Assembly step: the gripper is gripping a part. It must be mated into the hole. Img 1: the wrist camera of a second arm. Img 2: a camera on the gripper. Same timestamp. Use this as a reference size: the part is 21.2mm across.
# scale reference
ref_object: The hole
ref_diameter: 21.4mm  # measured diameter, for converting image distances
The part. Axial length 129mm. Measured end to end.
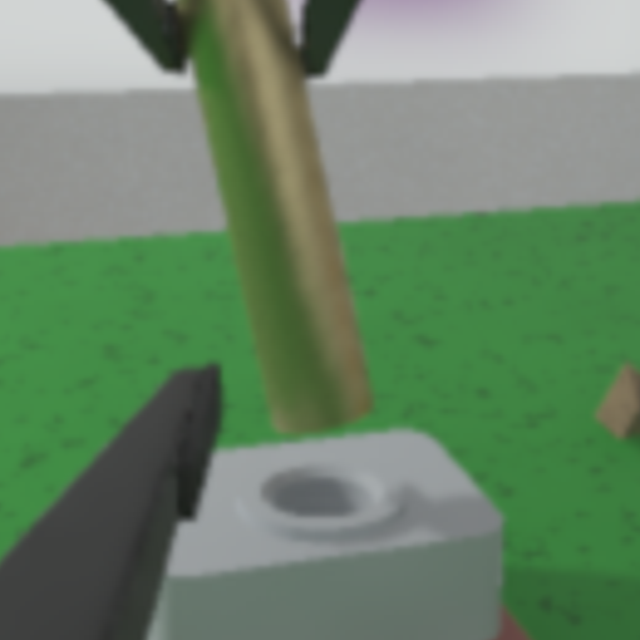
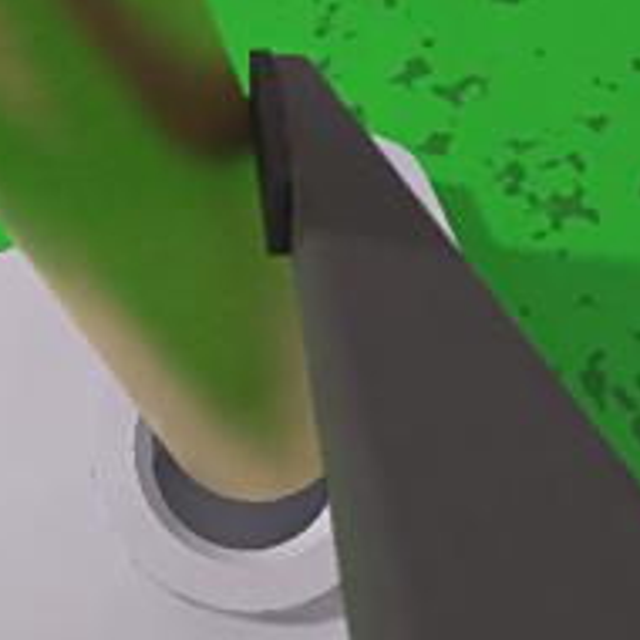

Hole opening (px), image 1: [322, 490]
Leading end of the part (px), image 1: [323, 412]
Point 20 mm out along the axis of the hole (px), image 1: [323, 398]
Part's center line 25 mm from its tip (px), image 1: [298, 296]
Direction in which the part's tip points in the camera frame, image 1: [0.19, 0.95, 0.24]
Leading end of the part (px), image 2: [255, 398]
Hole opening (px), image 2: [246, 448]
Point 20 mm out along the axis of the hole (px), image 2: [257, 398]
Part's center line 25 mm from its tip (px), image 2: [215, 326]
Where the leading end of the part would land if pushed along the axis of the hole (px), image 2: [245, 440]
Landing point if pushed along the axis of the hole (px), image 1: [322, 488]

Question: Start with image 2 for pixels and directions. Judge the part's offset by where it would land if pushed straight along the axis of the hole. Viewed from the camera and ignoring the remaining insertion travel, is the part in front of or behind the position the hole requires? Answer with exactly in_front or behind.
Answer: behind

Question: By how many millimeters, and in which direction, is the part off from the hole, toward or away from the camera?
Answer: 0.9 mm away from the camera

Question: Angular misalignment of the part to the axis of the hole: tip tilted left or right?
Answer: Right

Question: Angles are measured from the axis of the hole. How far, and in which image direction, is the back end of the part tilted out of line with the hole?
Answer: 12° to the left

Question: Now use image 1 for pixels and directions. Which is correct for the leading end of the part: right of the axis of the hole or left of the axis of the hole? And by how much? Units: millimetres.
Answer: 0.1 mm right
